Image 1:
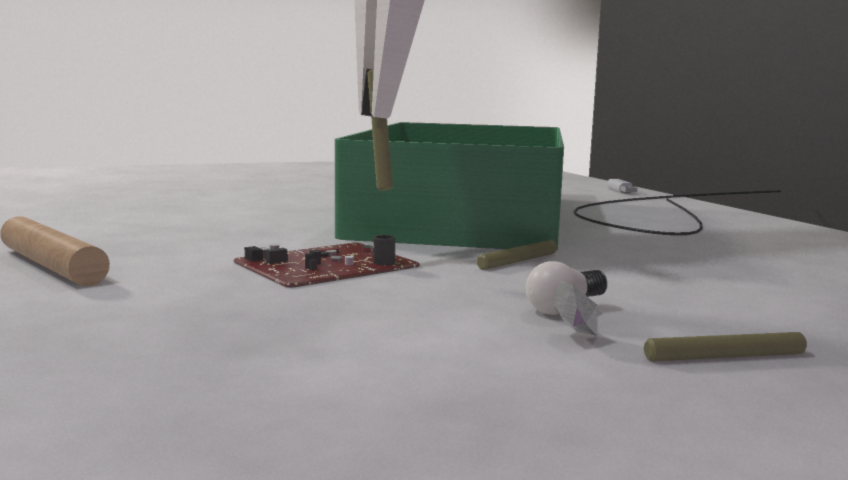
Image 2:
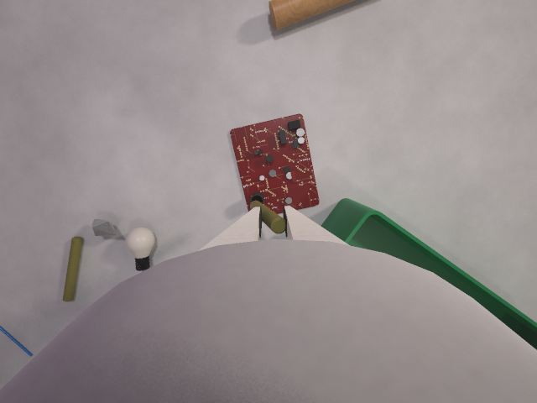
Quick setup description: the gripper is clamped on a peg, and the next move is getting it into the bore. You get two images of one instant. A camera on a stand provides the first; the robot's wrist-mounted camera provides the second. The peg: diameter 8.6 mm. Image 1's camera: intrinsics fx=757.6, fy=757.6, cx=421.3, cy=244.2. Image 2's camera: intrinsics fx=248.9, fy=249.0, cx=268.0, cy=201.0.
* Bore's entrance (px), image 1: (384, 236)
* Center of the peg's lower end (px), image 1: (385, 189)
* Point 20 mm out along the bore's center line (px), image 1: (384, 200)
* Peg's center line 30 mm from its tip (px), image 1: (380, 134)
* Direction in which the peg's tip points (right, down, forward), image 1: [0.08, 1.00, -0.02]
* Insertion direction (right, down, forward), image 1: [-0.02, 0.98, 0.21]
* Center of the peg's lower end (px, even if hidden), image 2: (255, 205)
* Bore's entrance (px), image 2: (257, 200)
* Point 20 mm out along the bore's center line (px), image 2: (255, 204)
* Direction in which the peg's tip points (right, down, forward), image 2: [-0.24, -0.14, 0.96]
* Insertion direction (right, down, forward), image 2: [0.01, -0.14, 0.99]
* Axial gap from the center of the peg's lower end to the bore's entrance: 25.9 mm
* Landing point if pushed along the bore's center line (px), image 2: (257, 200)
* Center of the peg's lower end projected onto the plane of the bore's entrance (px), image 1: (384, 236)

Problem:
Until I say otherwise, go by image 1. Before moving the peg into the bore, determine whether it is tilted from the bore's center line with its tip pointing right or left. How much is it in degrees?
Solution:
Right, 5 deg

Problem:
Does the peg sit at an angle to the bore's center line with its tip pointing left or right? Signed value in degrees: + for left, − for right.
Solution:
-5

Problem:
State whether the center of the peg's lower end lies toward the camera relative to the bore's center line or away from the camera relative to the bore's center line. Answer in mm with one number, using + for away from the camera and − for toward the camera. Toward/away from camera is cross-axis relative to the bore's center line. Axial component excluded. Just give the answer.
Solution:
0.1

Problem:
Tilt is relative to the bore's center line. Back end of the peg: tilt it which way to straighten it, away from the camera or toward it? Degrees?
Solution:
Toward the camera, 13°
